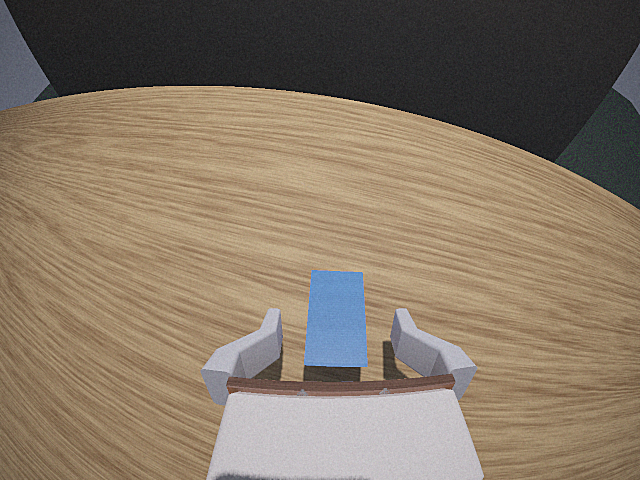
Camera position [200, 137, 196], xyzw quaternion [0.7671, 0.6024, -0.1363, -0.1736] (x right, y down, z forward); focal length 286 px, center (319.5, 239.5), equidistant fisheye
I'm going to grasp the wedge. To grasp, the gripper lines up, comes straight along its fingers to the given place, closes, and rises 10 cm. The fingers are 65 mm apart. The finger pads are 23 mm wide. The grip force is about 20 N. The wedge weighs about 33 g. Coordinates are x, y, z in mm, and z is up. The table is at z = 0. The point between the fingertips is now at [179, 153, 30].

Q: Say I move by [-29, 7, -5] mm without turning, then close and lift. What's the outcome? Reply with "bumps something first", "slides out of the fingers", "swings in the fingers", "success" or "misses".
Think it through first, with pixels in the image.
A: Open fingertips: [285, 278] and [387, 279]
Their height above the table: 25 mm
Way in: clear.
Between the pads: nothing. They close 5 mm to the side of it.
Answer: misses
